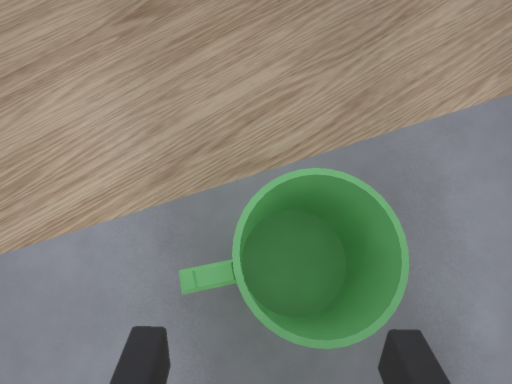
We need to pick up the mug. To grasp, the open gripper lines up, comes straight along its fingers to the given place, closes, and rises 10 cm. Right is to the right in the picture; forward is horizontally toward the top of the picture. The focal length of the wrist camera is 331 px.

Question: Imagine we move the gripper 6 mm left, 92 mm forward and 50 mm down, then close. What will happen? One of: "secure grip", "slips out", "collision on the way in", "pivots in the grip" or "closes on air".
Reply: closes on air
